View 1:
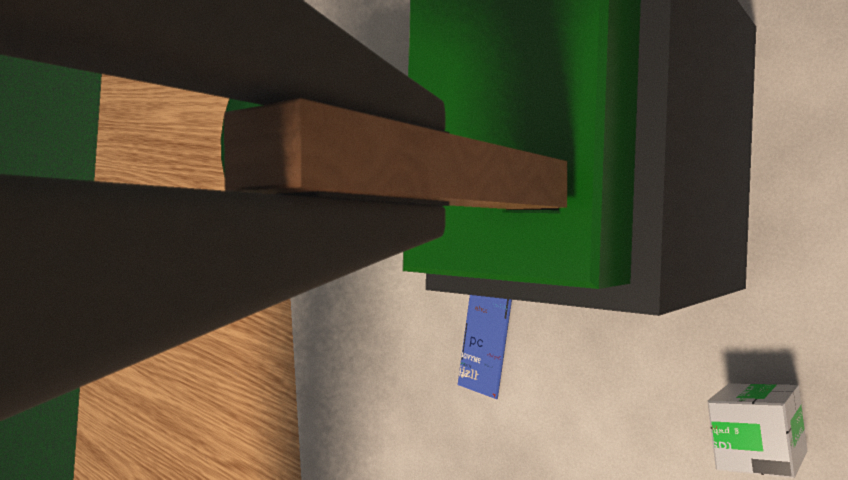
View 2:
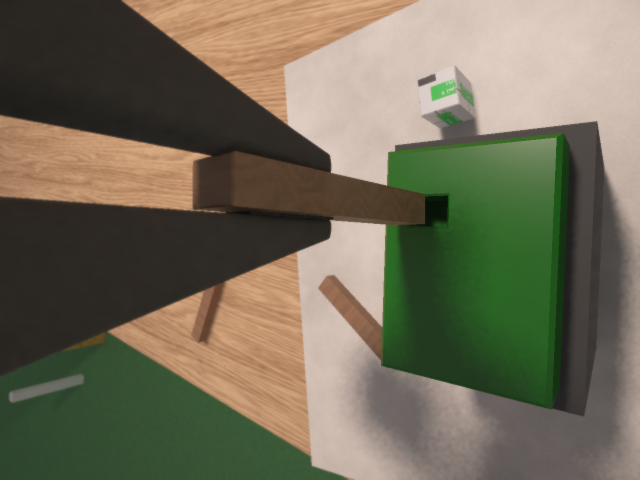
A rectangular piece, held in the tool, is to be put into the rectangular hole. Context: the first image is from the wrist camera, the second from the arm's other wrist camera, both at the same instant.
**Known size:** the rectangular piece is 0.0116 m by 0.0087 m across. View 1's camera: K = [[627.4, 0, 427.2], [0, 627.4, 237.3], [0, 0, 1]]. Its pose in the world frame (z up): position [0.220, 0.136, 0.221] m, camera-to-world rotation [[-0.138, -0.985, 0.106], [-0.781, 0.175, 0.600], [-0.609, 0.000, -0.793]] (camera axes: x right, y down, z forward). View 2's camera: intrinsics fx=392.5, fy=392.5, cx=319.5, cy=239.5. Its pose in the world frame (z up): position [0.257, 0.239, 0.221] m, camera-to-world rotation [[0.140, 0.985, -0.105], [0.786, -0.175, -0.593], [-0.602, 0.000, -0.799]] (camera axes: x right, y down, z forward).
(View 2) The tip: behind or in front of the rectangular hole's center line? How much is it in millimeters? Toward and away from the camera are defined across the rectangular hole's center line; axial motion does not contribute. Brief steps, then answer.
View 2: tip at [407, 210], rectangular hole at [427, 211]
View 1: tip at [539, 185], rectangular hole at [531, 187]
Let g be the gap along the axis, d the offset away from view 2's camera, and s the offset downward in view 2
s ≈ 0.5 mm
In view 2 it looks 5.7 mm out along the axis: 0.38 g + 0.93 d - 0.01 s = 5.7
In view 1 it looks -1.5 mm out along the axis: 0.48 g - 0.88 d - 0.01 s = -1.5
Solving: g = 4.6 mm, d = 4.2 mm
Answer: 4.2 mm behind

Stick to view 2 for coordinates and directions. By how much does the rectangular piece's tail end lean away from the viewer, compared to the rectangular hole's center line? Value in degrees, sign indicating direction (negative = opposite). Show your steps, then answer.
Tip at [407, 210]
50 mm back along its center line: [291, 193]
If it were straight, that would be at [301, 194]
The difference has a component of 10.3 px away from the viewer
At about 3.76 px/mm, that's 10.3 / 3.76 = 2.7 mm
Its tail end leans asin(2.7 / 50) = 3° that way, so its tip points toward the viewer
Answer: 3

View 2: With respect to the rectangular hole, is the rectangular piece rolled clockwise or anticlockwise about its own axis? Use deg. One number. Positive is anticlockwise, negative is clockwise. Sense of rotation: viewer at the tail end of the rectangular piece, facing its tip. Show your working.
Across its tip, its midline runs from [407, 224] to [407, 195]
Matched to the rectangular hole, that would run from [406, 224] to [408, 195]
So it's rolled about 2° anticlockwise
Answer: 2
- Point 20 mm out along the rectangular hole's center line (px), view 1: [477, 180]
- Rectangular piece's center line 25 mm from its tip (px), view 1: [474, 177]
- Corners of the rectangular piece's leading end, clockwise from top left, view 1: [511, 165], [567, 161], [567, 207], [512, 209]
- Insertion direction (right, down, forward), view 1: [0.61, 0.00, 0.79]
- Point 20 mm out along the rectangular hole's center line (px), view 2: [397, 206]
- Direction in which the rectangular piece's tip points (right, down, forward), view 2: [0.64, 0.01, 0.77]
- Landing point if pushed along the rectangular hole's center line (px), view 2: [413, 211]
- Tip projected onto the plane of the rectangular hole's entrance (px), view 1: [550, 187]
